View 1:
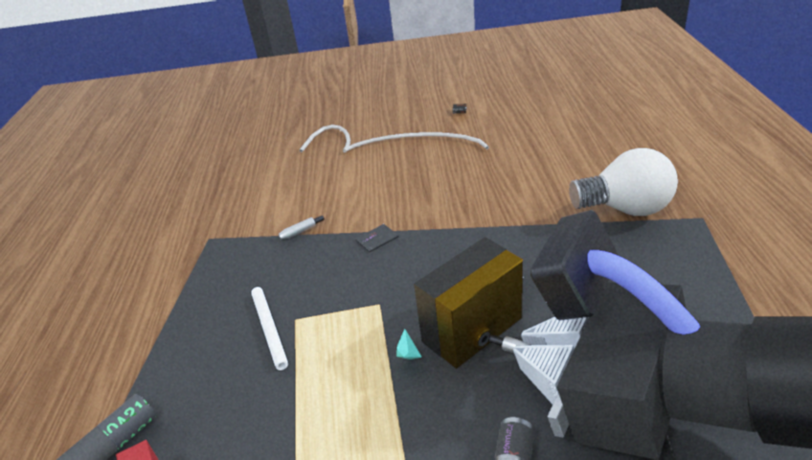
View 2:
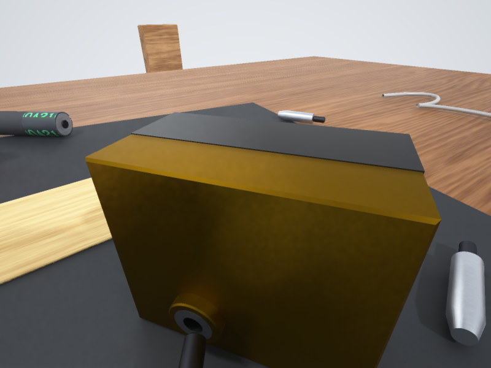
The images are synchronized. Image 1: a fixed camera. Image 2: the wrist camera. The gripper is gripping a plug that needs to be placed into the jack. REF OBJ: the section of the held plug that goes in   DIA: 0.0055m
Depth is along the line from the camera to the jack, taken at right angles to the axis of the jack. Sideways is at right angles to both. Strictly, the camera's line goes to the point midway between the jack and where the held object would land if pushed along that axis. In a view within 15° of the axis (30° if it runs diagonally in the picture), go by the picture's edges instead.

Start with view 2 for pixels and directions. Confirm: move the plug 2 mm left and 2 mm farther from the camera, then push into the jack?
No. Swing the plug's rear end 18° left and 9° farther from the camera, pivoting on its tip. Then make that move, and push it straight in.
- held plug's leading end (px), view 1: (490, 338)
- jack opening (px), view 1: (484, 339)
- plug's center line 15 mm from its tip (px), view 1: (510, 344)
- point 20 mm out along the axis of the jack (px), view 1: (505, 354)
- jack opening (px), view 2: (192, 325)
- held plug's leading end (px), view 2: (196, 336)
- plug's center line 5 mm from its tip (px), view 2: (192, 357)
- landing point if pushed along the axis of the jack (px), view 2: (201, 326)
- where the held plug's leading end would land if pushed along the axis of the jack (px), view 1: (487, 336)
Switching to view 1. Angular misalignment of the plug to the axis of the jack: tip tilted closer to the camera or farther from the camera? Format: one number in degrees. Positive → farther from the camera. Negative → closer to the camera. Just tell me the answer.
-10
